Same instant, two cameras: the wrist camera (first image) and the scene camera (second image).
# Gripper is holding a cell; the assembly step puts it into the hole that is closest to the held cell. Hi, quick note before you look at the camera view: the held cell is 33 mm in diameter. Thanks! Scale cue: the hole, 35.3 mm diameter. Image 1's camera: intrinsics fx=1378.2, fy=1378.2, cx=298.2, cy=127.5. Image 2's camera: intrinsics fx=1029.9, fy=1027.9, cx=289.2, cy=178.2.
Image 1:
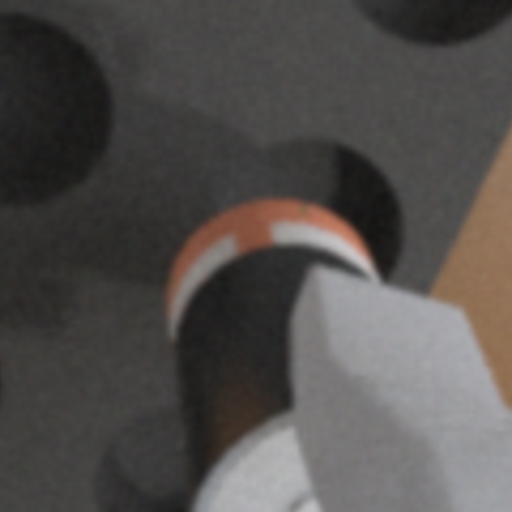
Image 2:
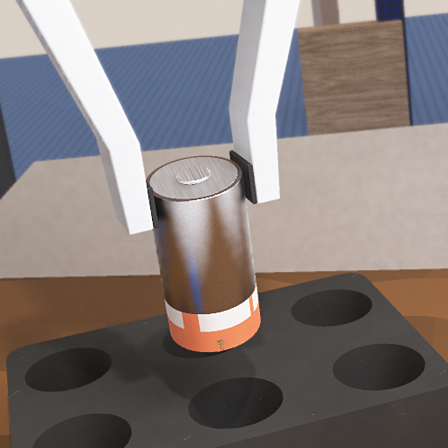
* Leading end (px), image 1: (271, 294)
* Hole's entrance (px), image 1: (306, 232)
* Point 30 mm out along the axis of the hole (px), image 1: (308, 295)
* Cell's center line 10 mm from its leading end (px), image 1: (279, 324)
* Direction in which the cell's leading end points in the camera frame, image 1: [-0.13, -0.34, 0.93]
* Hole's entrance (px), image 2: (235, 402)
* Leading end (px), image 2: (215, 325)
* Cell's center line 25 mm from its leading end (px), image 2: (206, 267)
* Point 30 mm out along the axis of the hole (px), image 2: (224, 329)
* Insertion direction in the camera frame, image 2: [0.11, 0.94, 0.32]
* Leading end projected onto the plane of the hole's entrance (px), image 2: (226, 396)
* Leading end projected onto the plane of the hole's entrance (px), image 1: (273, 231)
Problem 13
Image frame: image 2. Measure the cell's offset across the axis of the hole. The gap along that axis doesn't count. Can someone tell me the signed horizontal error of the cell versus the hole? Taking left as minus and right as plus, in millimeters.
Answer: -3.1 mm
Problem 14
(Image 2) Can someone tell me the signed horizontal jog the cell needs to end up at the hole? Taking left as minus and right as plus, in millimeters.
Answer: +3.1 mm
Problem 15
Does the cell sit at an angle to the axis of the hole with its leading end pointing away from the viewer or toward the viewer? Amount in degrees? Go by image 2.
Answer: Away, 9°
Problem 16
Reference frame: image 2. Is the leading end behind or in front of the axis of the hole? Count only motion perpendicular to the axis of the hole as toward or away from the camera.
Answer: Behind
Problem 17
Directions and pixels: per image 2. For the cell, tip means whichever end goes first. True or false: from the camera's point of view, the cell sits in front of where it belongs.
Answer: False
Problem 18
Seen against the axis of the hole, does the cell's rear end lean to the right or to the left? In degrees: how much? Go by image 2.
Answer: 0°
